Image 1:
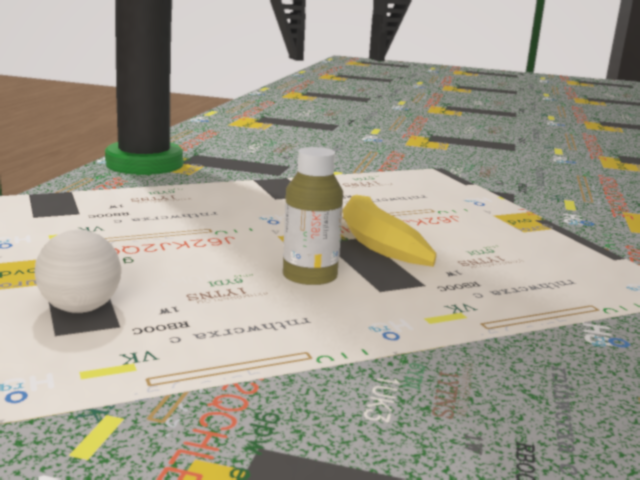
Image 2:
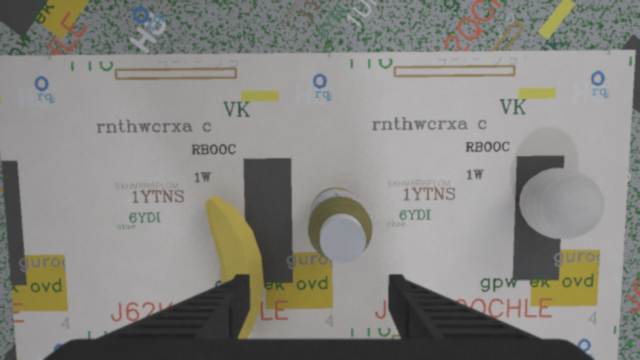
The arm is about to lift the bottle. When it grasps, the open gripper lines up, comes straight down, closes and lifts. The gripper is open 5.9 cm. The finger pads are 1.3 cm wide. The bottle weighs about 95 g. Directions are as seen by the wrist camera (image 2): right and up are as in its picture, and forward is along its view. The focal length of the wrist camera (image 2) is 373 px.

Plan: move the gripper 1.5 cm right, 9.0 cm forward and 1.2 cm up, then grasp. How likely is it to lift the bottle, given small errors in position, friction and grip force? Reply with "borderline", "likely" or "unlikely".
likely

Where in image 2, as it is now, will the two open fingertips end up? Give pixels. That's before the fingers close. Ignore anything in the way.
(297, 233) and (385, 233)

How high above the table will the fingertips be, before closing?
7.8 cm

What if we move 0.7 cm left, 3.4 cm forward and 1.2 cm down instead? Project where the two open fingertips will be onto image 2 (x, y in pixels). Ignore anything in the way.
(249, 294) and (362, 294)

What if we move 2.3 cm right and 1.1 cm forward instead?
(305, 284) and (434, 284)

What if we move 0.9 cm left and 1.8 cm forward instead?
(239, 280) and (362, 280)

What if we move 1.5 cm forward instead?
(256, 282) and (382, 282)

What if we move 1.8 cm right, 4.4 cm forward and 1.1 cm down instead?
(297, 287) and (405, 287)

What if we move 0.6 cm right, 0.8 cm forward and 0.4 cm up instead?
(267, 277) and (398, 277)

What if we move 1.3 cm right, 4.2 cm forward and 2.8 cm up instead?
(289, 217) and (398, 217)
